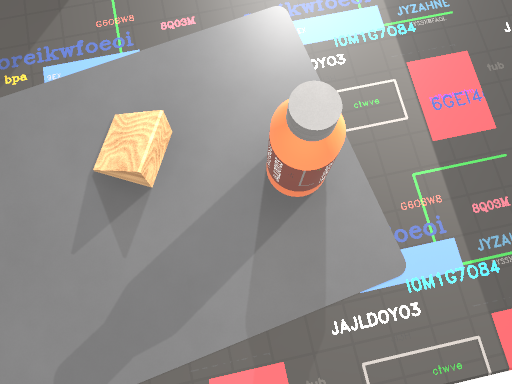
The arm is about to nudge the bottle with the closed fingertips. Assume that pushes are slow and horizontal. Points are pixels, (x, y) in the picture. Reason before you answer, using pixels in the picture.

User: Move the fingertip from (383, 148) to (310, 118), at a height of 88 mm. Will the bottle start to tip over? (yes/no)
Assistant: Center of mass: (303, 145)
The push is 88 mm up, and the edge of the base is 22 mm past the center of mass.
Tipping takes table friction over about 0.2, and most tables have more.
Answer: yes
